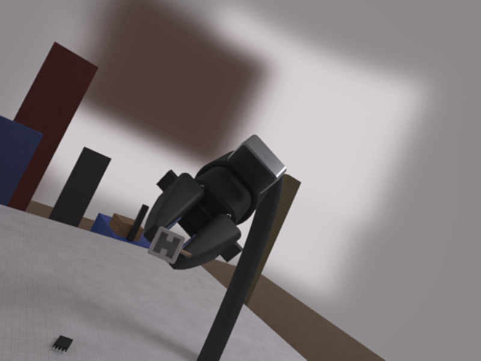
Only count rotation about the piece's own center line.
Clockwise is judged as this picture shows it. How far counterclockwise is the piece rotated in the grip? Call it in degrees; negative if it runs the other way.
24
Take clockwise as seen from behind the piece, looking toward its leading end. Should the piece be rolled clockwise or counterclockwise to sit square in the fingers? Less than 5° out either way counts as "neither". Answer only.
Counterclockwise
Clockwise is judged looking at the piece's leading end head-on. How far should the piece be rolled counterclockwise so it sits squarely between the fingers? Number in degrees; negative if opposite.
-24
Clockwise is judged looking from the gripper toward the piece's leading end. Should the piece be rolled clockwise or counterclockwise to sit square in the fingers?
Counterclockwise
